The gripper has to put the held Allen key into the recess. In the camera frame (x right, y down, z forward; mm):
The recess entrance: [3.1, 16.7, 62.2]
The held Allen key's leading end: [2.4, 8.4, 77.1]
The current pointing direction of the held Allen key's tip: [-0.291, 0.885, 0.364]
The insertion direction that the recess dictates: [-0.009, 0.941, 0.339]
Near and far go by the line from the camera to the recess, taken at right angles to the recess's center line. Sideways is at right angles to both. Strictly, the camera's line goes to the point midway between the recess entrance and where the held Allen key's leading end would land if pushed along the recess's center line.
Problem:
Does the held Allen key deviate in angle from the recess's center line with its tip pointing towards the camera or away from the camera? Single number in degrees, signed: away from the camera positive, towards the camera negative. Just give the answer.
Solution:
2
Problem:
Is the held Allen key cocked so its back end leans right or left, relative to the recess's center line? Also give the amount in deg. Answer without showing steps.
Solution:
Right, 17 degrees
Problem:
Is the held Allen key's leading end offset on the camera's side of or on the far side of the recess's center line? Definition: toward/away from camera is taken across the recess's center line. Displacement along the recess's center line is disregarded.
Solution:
Far side
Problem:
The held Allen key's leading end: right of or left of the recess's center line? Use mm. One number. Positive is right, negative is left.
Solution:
-2
